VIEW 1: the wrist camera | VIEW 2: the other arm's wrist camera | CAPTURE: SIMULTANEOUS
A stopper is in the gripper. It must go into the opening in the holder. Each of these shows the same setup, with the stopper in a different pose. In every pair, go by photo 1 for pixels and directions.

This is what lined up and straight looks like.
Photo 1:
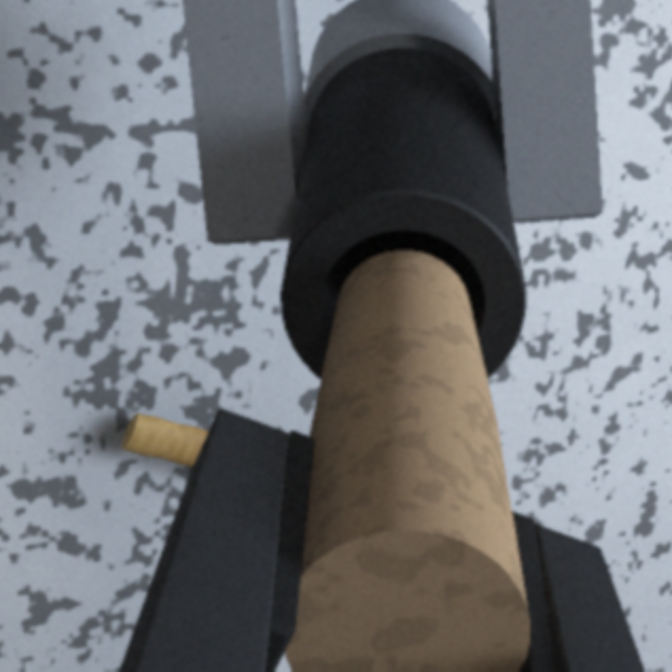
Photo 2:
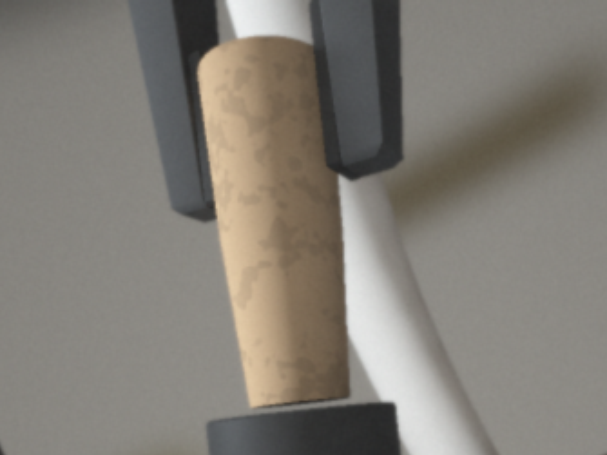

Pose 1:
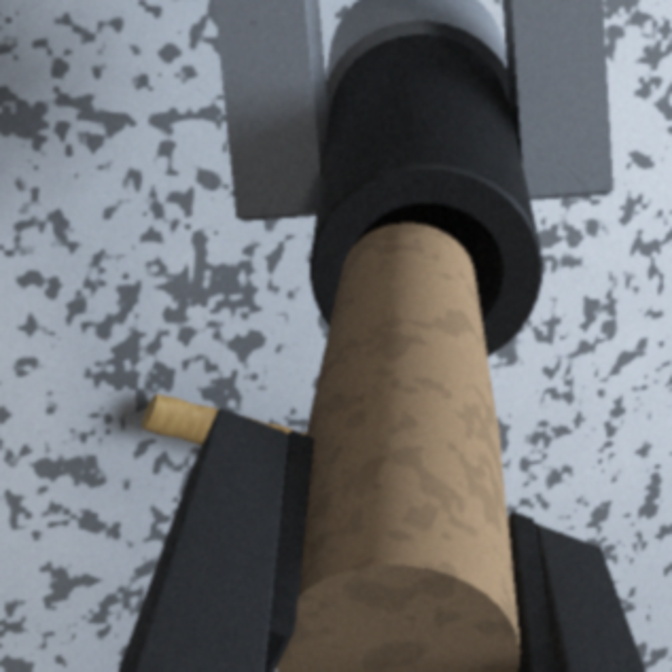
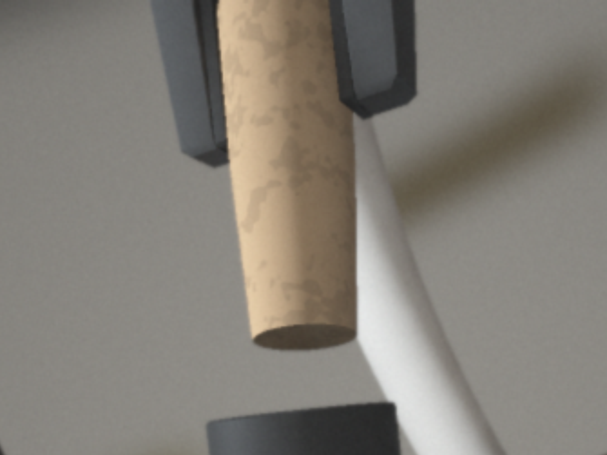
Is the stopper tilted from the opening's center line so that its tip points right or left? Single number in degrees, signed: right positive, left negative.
1.7
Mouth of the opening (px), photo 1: (426,273)

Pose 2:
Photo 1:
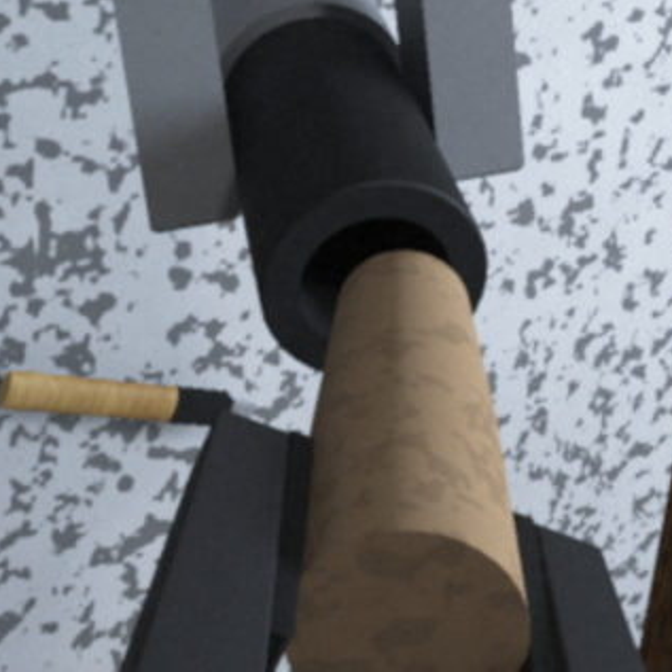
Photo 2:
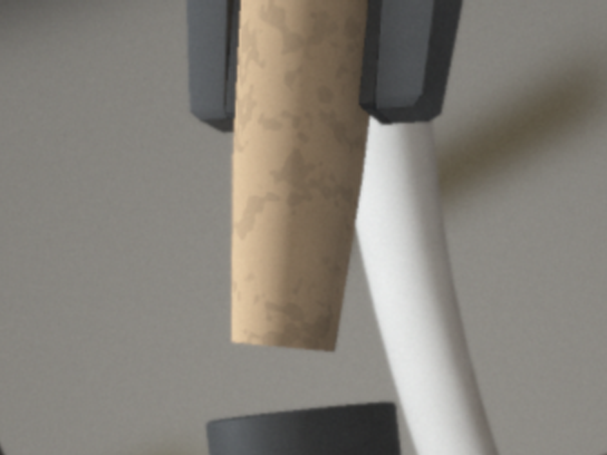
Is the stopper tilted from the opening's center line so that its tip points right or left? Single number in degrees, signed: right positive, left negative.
10.0
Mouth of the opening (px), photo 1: (376,284)

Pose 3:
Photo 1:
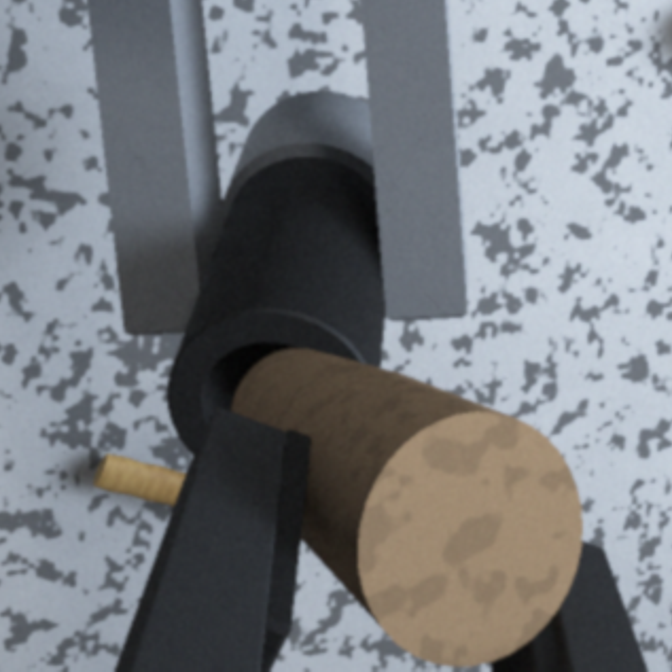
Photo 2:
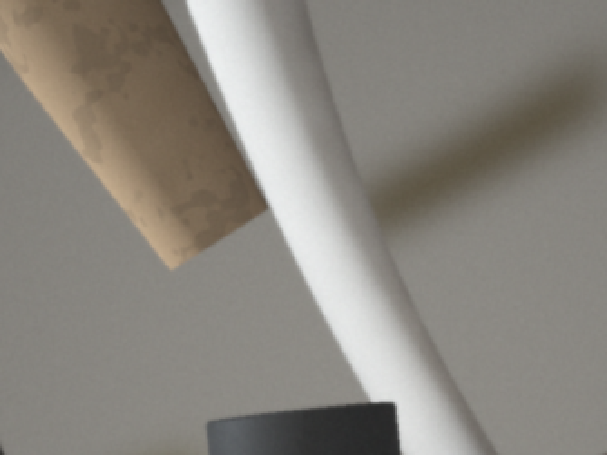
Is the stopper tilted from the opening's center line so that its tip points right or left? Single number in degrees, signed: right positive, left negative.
-18.0
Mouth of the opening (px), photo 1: (271,403)
